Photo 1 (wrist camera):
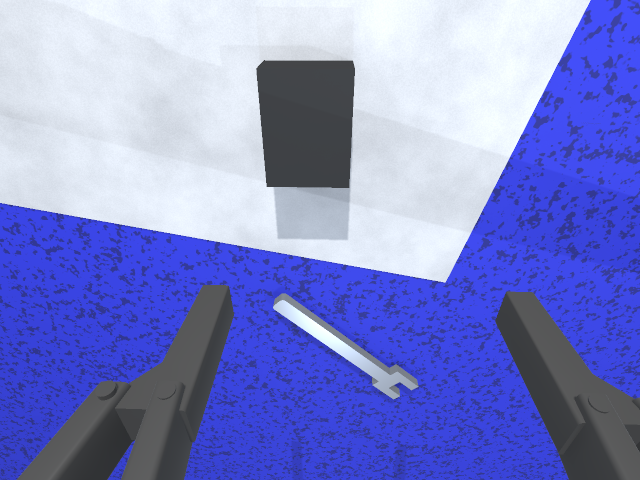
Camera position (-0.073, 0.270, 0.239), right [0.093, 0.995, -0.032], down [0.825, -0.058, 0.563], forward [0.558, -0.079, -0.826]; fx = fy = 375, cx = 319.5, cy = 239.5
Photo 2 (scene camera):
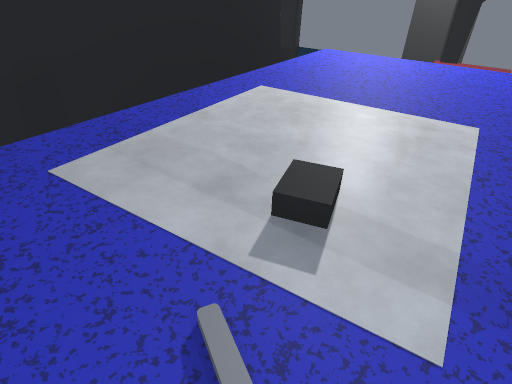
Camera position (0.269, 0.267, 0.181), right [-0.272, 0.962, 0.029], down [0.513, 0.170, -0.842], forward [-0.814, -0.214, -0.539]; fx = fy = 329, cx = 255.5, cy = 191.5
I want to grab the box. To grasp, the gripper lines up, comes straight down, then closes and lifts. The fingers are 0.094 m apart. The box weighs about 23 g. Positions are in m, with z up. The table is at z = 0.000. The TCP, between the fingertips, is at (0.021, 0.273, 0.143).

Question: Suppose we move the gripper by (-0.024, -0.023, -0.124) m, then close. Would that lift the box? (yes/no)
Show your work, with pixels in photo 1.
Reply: Open fingertips: (232, 128) and (390, 130)
Their height above the table: 0.019 m
Way in: clear.
The fingers overlap it by 0.007 m from their tips.
Width at the pads: 0.051 m
Once gripped, the pads press on it head-on.
Weight: about 23 g
Center of mass: (308, 126), 0.000 m horizontally from the middle of where it's gripped
The pads can hold that.
Answer: yes

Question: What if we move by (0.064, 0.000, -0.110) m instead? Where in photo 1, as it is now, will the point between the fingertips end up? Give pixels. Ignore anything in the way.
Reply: (356, 259)

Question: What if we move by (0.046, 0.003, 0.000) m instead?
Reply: (375, 383)

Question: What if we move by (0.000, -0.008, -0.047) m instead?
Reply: (339, 232)

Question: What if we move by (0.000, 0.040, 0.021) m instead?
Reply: (505, 347)

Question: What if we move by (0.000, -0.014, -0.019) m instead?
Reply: (327, 271)

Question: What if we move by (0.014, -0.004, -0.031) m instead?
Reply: (351, 279)

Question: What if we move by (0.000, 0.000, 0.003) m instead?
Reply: (365, 309)

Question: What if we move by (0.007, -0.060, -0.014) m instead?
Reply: (212, 299)
